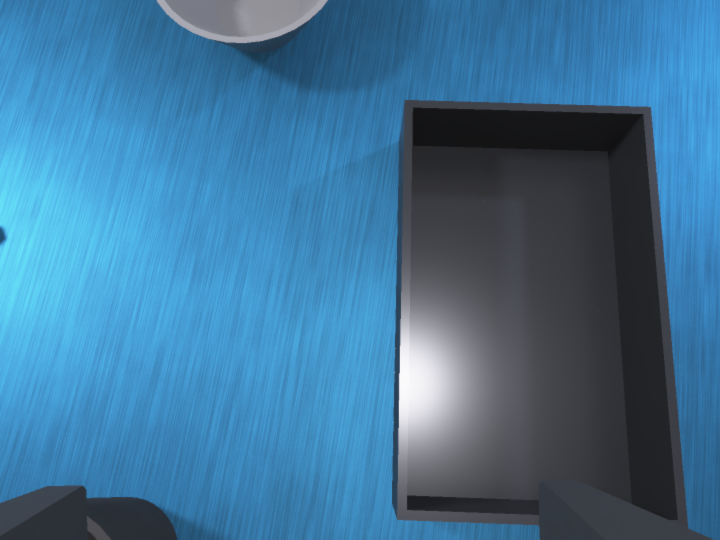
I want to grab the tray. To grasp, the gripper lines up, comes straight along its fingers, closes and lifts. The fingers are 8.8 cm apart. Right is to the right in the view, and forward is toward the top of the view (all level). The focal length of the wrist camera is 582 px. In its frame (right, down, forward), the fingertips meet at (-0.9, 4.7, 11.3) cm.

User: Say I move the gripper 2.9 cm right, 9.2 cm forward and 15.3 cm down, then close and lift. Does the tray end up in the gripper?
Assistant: Yes

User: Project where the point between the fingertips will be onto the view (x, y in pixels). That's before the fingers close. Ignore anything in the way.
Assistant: (402, 255)

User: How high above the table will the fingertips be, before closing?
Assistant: 3.1 cm

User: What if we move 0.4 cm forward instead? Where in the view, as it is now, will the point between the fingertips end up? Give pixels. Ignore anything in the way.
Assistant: (313, 492)

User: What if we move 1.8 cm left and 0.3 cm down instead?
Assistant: (223, 509)

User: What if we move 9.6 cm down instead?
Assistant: (335, 465)

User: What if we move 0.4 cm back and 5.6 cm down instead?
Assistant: (329, 494)

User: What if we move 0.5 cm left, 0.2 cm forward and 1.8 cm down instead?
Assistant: (295, 490)
